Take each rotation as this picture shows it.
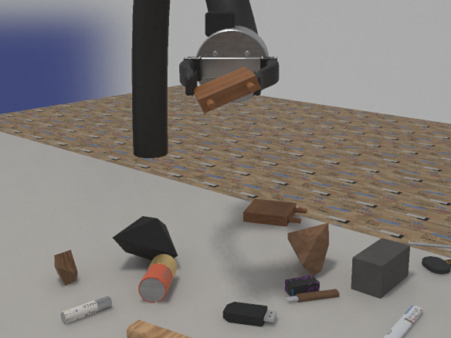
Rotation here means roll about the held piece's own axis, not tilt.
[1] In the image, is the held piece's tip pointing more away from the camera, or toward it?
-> Toward
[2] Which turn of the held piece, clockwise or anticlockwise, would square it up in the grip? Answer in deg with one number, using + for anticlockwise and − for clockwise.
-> -21
